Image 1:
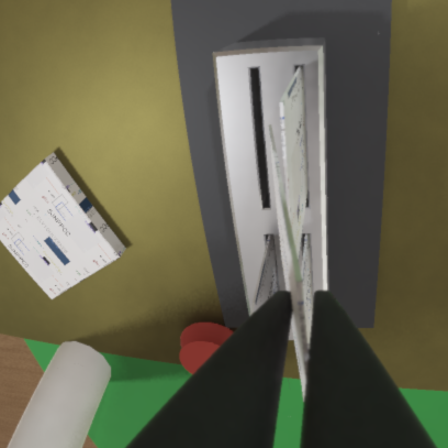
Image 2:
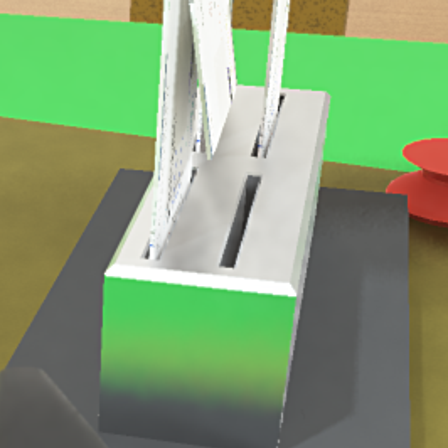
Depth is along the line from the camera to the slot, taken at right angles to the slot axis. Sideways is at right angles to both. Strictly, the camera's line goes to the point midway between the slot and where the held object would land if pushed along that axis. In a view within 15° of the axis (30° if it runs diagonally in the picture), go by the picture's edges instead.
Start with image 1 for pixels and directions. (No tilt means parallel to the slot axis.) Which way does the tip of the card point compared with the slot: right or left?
Left

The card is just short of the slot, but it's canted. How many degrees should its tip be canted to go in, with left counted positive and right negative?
-9°

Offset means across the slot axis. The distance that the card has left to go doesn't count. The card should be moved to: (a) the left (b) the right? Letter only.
a

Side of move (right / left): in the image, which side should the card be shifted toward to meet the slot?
Left

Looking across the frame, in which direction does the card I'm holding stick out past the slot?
To the right.

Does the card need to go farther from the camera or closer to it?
Closer to the camera, by 11.5 mm.

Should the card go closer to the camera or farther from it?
Closer

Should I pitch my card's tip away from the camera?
No.

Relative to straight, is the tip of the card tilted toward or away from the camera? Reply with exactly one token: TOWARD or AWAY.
AWAY

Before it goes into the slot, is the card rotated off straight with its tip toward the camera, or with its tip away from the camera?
It's rotated with its tip away from the camera.
